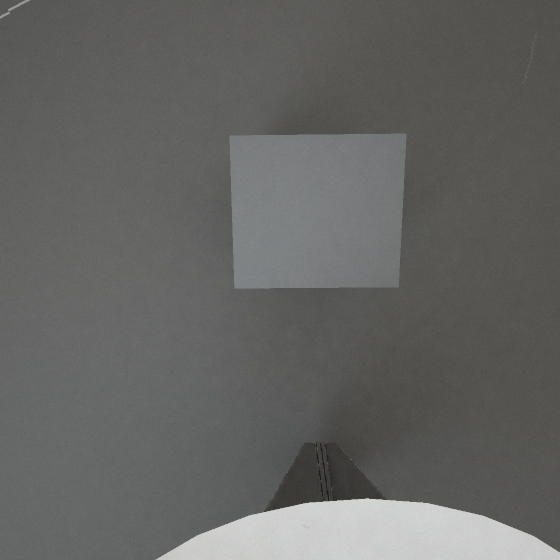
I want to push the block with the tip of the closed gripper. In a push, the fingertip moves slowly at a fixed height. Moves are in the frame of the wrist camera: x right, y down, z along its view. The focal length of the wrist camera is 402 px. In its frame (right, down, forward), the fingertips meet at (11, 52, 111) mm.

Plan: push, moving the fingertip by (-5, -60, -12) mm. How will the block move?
It slides along with almost no turn.

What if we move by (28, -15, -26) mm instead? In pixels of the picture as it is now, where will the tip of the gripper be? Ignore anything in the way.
(463, 453)
